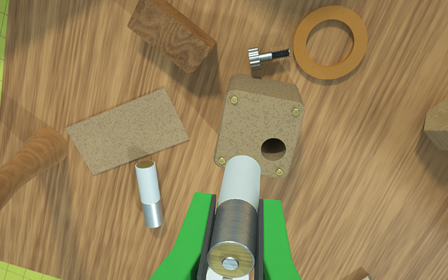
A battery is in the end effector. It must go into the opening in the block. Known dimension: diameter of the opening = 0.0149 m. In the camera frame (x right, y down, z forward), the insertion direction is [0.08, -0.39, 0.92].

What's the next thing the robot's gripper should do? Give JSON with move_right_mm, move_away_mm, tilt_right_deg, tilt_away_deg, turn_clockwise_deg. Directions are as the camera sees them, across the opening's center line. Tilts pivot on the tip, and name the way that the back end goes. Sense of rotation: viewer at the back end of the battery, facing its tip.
{"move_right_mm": 14.6, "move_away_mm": 24.1, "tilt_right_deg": 2, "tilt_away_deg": -5, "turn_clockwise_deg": 0}

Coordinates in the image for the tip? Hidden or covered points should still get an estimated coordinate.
[242, 170]

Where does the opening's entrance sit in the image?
[273, 149]

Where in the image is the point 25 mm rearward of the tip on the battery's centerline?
[237, 208]

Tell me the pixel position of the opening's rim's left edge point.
[260, 149]

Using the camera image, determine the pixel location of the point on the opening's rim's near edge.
[273, 138]

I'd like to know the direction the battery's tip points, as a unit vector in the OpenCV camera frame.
[0.11, -0.46, 0.88]

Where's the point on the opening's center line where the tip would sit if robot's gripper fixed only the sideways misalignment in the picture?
[279, 221]

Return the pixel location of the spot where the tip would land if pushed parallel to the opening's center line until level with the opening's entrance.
[247, 111]

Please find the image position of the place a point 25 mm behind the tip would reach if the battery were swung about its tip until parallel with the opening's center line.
[240, 203]
